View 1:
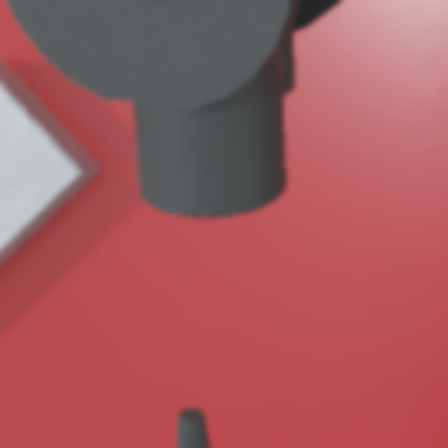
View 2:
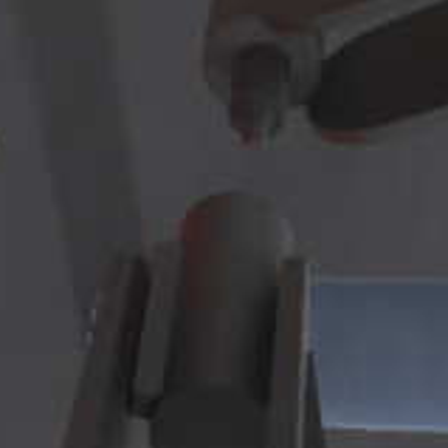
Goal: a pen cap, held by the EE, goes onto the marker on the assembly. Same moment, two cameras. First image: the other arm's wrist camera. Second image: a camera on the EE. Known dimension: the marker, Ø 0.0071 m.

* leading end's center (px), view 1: [213, 190]
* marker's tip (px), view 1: [191, 413]
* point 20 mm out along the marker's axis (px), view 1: [175, 183]
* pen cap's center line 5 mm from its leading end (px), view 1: [209, 128]
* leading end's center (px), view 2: [235, 236]
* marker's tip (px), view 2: [252, 149]
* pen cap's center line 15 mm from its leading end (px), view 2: [224, 335]
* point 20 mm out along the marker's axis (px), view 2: [240, 262]
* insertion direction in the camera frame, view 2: [0.02, -0.47, 0.88]
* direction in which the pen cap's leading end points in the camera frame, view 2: [0.02, -0.47, 0.88]
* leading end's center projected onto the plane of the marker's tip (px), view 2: [248, 126]
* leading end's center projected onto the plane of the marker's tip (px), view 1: [227, 416]

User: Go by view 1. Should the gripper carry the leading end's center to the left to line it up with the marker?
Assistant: yes

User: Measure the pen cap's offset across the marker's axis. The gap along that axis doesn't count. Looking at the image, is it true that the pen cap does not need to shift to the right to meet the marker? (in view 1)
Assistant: Yes

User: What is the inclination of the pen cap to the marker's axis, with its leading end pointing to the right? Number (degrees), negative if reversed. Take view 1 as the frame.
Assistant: 0

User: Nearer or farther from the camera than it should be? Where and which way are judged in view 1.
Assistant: nearer

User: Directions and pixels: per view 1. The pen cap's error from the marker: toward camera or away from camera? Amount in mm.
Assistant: Toward camera, 1.0 mm.

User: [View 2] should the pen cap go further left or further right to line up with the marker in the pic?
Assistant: further right

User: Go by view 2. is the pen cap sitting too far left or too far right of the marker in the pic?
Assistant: too far left
